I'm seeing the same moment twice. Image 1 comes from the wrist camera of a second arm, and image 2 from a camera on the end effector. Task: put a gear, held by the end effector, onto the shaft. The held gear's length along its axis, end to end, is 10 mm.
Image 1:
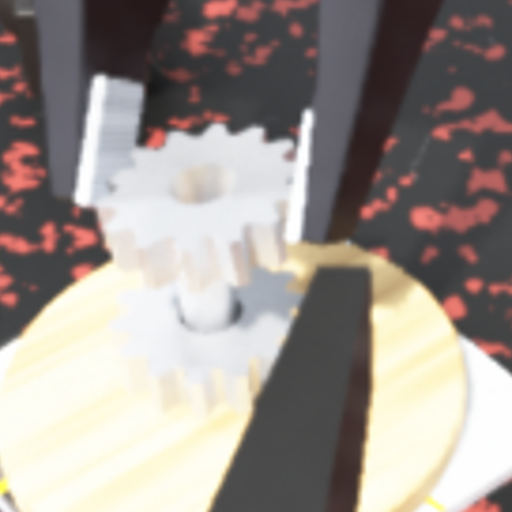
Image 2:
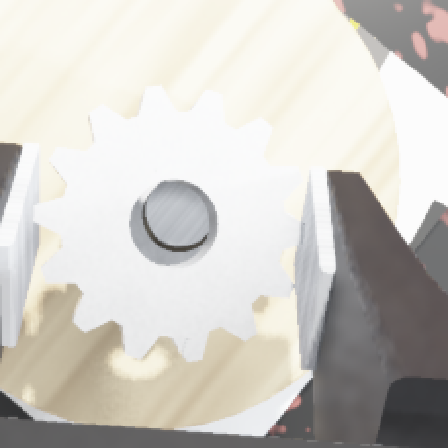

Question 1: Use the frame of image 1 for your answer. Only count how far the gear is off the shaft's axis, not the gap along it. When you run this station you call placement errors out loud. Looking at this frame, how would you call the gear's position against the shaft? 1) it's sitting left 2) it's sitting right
2

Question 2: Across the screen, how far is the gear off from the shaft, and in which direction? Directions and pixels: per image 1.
2.5 mm to the right

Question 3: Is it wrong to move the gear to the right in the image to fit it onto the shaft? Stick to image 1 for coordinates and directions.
Yes

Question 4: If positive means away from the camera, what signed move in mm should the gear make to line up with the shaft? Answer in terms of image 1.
-1.1 mm

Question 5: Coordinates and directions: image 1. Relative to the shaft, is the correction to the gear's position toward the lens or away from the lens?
Toward the lens

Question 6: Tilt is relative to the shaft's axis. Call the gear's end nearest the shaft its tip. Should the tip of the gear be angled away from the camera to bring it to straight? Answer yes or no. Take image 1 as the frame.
yes

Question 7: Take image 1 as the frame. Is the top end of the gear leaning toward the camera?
No

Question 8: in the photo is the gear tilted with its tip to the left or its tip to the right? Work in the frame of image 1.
right

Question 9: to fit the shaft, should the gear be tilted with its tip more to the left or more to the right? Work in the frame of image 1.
left

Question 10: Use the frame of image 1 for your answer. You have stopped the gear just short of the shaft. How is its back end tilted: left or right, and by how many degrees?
Left, 4°
